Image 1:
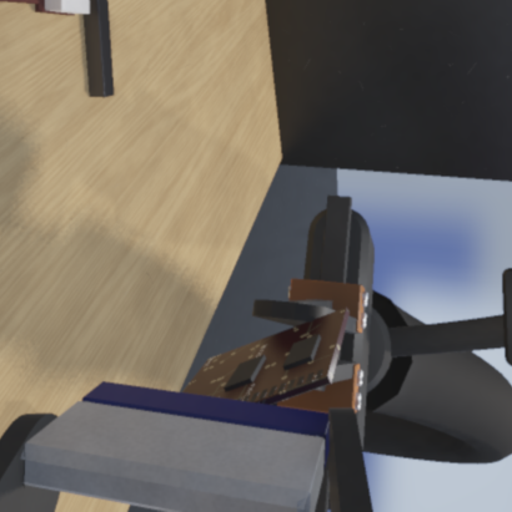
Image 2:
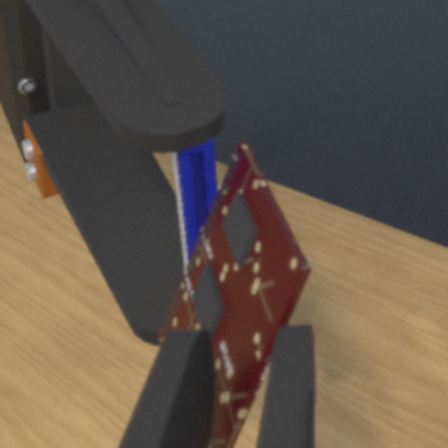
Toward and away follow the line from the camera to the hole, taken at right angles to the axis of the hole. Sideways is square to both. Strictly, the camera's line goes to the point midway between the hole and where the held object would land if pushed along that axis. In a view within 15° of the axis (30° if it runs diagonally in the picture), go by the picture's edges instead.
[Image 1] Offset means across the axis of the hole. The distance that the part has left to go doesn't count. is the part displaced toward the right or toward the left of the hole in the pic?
toward the right
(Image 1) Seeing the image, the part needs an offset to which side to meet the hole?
The left
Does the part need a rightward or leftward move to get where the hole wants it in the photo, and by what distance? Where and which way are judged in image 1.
Leftward, 3.5 mm
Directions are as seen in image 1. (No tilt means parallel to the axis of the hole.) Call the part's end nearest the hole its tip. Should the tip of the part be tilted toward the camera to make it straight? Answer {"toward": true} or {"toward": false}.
{"toward": true}
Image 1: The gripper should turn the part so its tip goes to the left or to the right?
So the tip goes to the left.
